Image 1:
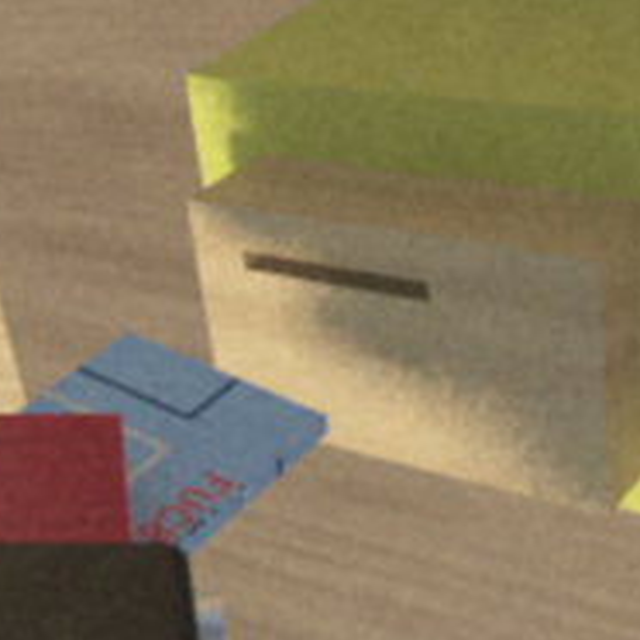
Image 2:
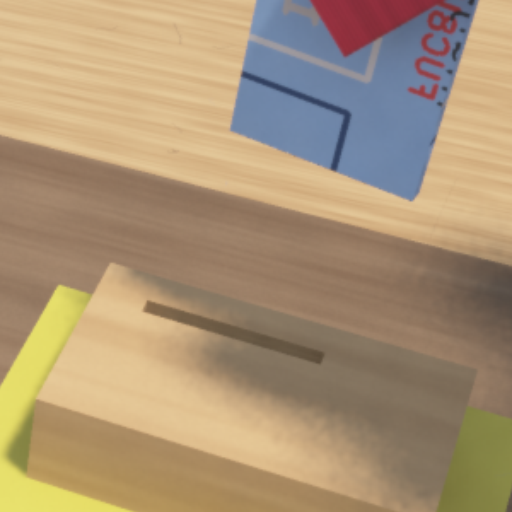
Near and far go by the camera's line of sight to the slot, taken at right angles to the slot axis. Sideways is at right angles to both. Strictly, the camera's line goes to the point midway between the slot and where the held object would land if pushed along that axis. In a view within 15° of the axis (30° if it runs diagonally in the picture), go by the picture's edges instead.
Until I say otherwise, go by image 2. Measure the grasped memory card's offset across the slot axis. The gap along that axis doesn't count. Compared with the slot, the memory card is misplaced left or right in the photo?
Right

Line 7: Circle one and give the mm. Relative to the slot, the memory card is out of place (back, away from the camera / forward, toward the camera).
Back, away from the camera, 2.0 mm

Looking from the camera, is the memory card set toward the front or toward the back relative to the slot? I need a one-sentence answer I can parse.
It is set toward the back.

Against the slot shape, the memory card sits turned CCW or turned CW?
CW

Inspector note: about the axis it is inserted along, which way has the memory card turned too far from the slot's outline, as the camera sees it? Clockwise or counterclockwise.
clockwise

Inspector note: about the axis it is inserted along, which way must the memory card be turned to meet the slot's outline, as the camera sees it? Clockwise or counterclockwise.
counterclockwise
